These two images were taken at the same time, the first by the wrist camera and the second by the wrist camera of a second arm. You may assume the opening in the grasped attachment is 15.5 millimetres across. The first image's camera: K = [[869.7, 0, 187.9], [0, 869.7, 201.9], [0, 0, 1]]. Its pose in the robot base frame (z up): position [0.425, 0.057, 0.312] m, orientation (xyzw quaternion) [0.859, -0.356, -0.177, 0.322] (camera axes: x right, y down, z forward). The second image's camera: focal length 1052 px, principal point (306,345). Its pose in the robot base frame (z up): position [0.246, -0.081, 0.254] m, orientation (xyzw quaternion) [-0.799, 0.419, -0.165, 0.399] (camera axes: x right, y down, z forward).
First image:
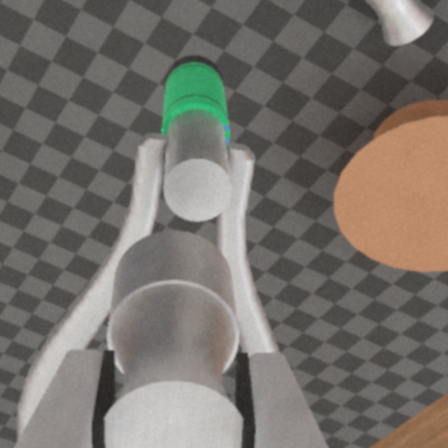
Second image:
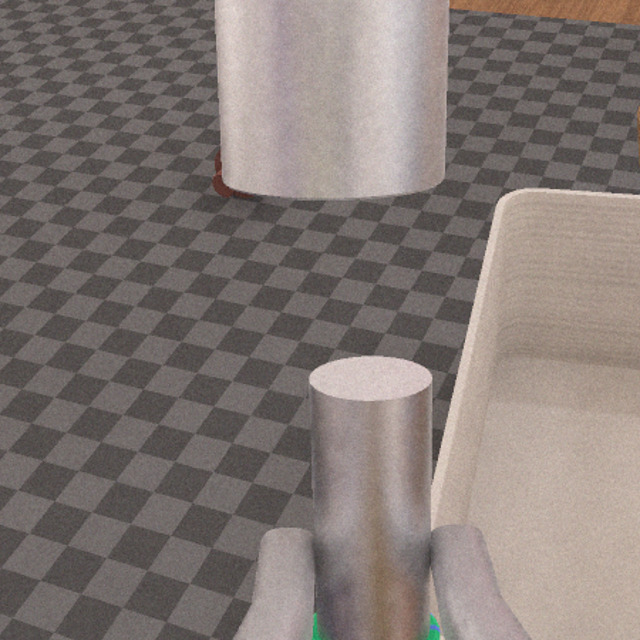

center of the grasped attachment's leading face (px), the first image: (173,283)
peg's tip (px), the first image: (197,190)
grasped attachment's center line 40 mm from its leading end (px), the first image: (173,409)
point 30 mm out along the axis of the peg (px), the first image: (199,253)
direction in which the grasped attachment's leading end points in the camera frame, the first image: [-0.02, -0.40, 0.91]
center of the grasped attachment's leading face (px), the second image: (333,179)
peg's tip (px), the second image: (370,377)
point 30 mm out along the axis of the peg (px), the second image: (367,127)
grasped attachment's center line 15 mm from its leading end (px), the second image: (331,30)
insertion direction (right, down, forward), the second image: [0.03, 0.94, 0.33]
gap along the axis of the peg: 26.0 mm
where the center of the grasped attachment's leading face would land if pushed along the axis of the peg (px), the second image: (338,407)
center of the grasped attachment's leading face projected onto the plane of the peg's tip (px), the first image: (174,226)
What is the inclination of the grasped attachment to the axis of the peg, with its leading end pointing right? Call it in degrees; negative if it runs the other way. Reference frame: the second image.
-1
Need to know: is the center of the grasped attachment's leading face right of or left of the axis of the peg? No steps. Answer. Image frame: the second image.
left
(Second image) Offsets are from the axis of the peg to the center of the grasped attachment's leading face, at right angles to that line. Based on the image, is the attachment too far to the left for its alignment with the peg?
Yes
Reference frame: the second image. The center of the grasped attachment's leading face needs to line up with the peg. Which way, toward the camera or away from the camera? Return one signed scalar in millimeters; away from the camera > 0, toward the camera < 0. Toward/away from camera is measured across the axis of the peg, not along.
9.3
